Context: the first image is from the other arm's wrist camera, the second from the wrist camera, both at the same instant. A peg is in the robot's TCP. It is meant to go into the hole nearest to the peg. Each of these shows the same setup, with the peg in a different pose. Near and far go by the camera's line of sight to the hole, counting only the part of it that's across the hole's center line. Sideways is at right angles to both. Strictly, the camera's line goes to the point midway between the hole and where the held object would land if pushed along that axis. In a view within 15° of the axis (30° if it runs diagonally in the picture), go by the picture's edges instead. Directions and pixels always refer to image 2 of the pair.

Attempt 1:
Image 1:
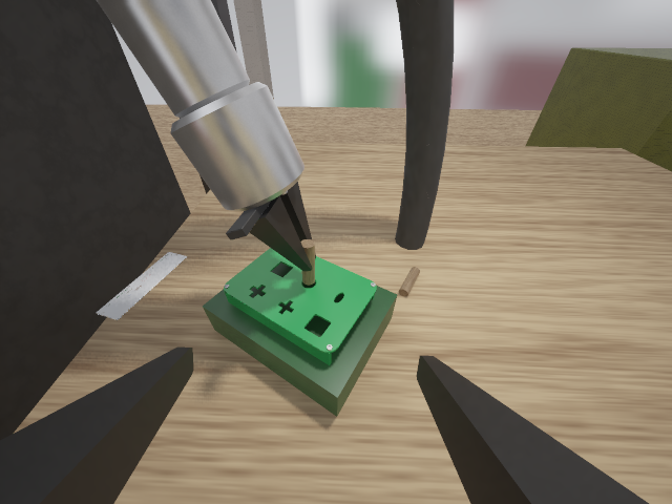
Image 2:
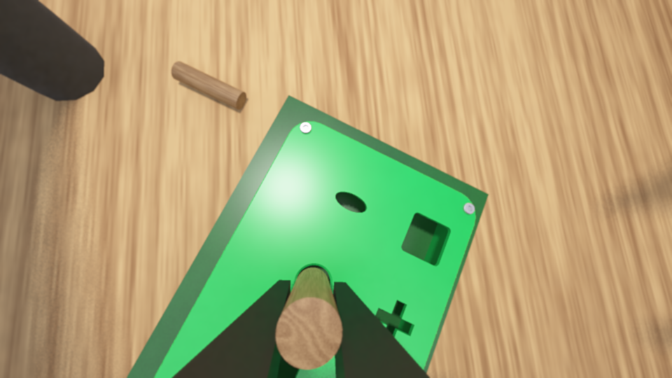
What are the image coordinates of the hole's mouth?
(313, 283)

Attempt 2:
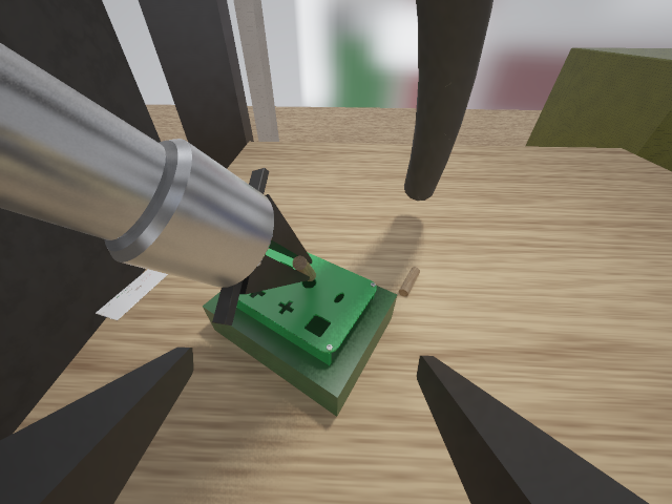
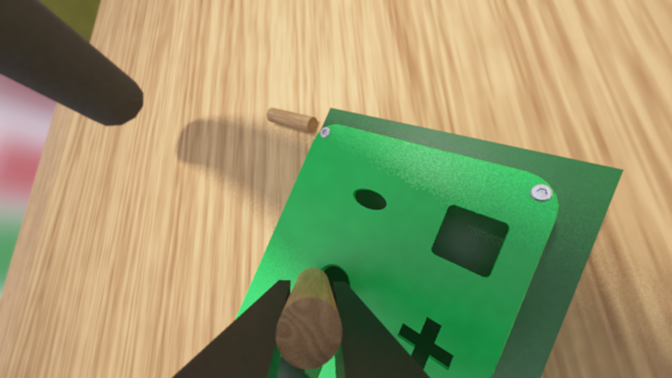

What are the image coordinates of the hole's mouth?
(332, 284)
